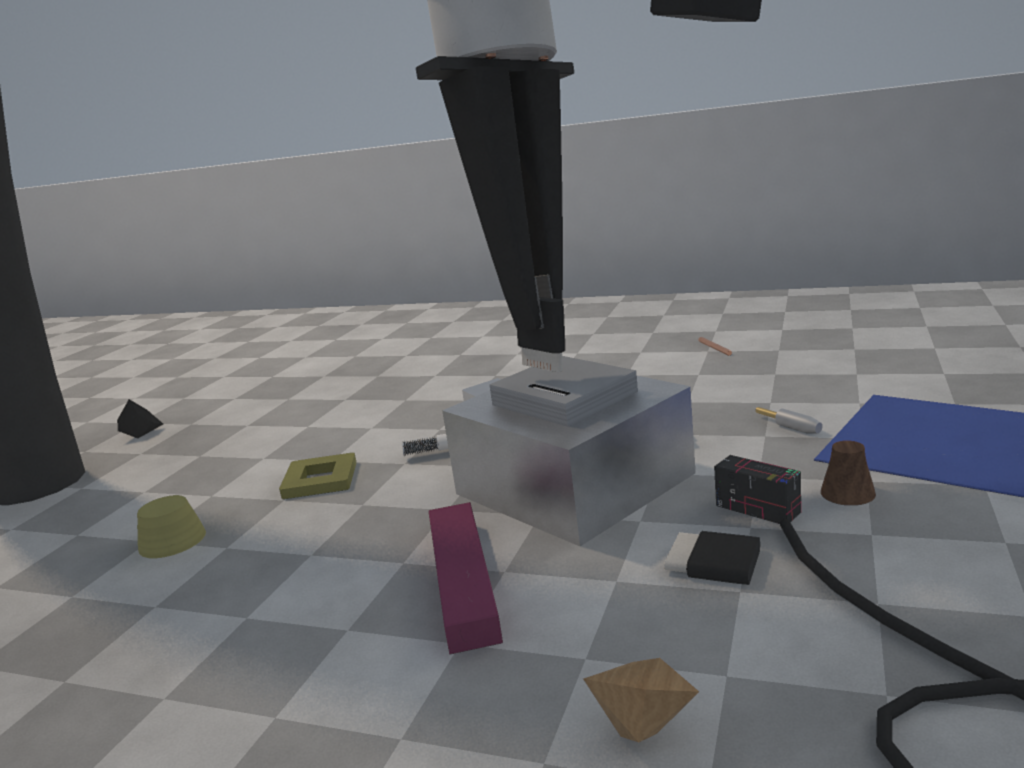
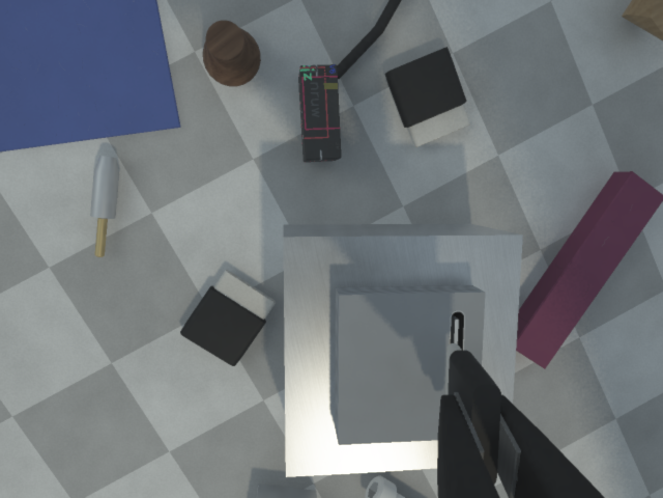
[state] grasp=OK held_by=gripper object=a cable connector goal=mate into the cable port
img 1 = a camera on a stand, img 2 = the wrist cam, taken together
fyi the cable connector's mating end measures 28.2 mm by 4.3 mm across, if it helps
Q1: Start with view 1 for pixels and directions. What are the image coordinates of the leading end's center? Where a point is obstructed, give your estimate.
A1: (542, 367)
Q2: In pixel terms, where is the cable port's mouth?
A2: (548, 389)
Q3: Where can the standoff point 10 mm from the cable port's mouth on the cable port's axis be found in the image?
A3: (546, 371)
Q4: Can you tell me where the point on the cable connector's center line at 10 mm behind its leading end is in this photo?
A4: (541, 349)
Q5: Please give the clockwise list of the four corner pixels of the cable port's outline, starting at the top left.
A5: (526, 386), (533, 383), (572, 393), (565, 396)
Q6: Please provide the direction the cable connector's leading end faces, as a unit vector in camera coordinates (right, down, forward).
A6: [0.05, 0.96, 0.26]
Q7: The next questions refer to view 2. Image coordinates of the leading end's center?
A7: (451, 381)
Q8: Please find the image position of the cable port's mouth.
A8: (456, 349)
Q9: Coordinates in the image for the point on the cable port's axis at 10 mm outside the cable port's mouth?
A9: (466, 359)
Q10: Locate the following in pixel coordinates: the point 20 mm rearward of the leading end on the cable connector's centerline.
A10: (468, 409)
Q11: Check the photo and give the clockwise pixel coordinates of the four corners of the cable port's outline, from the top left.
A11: (451, 312), (464, 312), (461, 386), (448, 386)
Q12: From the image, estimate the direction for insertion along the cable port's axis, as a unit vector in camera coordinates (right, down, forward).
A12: [-0.10, -0.14, 0.99]
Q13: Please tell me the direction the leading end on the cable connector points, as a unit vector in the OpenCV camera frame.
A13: [0.00, -0.14, 0.99]
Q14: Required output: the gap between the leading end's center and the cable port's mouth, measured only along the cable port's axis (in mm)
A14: 9.0
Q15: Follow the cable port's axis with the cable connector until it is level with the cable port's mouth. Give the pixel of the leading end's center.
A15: (443, 371)
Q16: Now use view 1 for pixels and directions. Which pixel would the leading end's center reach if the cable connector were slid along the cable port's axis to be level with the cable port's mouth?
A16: (544, 384)
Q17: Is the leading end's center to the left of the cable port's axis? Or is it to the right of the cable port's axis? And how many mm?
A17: 2.0 mm left
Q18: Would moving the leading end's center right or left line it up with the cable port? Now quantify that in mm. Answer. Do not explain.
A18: 2.0 mm right
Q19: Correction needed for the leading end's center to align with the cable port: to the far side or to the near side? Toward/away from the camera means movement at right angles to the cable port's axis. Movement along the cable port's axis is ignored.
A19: Near side
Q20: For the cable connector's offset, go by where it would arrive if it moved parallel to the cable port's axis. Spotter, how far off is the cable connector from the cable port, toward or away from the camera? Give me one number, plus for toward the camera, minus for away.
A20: -9.3 mm
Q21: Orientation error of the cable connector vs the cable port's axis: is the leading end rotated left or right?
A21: Left
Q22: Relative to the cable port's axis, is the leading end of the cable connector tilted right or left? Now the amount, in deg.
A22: 4° left
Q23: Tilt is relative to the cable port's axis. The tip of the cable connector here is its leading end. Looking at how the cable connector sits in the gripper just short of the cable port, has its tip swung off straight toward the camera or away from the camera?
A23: Its tip has swung 4° toward the camera.
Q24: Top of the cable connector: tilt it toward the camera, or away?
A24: Toward
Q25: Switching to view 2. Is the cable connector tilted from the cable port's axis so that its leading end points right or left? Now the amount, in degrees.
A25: 6° right
